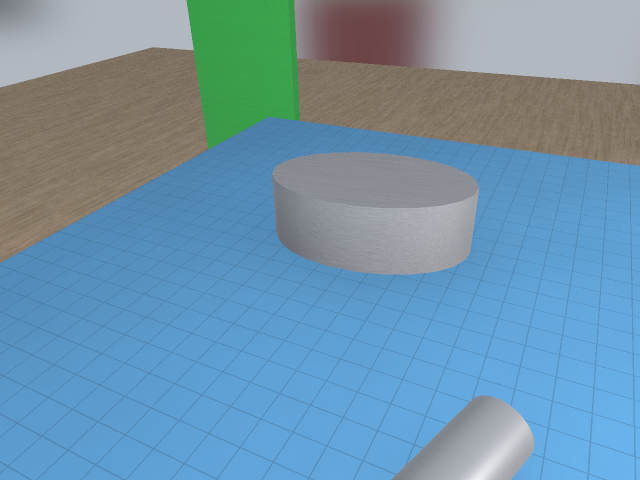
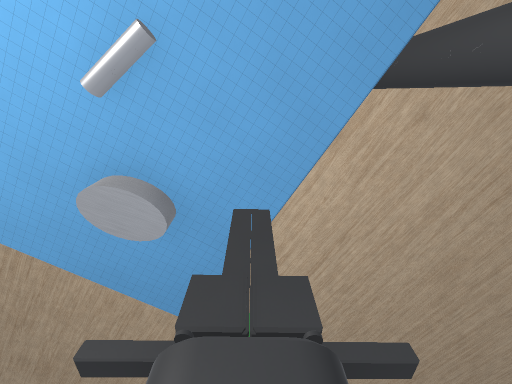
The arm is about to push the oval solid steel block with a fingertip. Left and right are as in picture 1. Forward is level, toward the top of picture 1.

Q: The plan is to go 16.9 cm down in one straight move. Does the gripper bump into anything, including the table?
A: Yes
